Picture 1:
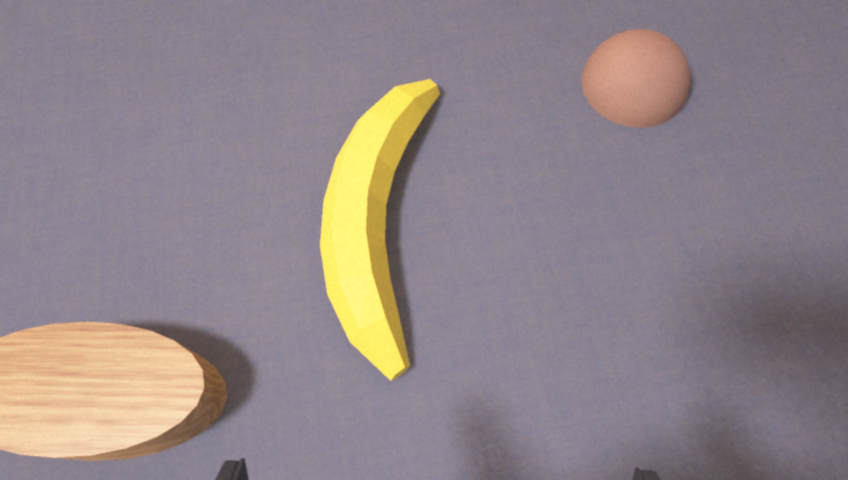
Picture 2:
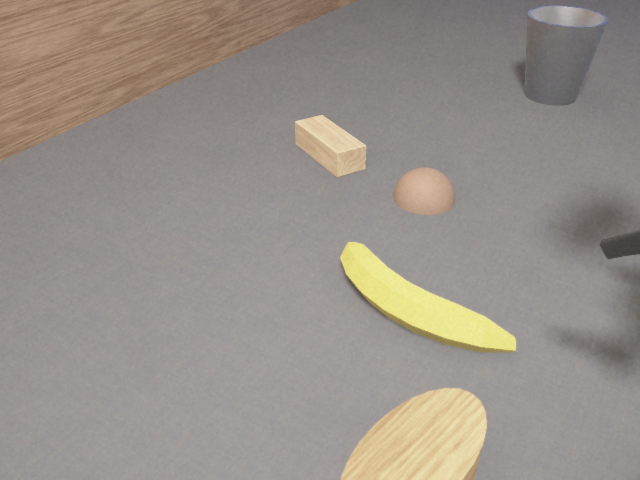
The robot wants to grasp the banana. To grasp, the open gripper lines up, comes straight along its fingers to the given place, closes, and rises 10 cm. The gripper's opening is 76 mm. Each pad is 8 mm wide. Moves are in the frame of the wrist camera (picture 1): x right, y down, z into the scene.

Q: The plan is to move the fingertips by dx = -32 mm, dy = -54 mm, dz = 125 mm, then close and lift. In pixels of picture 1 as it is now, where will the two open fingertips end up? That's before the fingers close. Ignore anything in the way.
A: [261, 221] and [445, 223]

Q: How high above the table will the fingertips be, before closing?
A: 11 mm

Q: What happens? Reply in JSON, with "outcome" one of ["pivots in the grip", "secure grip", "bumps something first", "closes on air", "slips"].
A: {"outcome": "secure grip"}

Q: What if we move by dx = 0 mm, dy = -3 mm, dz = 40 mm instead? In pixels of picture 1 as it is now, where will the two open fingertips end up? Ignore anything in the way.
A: [293, 403] and [577, 409]

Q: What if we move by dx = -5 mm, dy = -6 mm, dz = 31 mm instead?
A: [266, 400] and [569, 406]

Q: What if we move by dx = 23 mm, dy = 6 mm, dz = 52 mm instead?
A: [380, 423] and [647, 428]

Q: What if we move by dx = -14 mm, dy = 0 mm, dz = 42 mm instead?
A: [242, 411] and [523, 417]

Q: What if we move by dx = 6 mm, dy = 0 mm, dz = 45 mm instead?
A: [318, 407] and [594, 413]

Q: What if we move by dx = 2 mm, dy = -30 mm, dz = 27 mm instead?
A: [288, 307] and [600, 312]
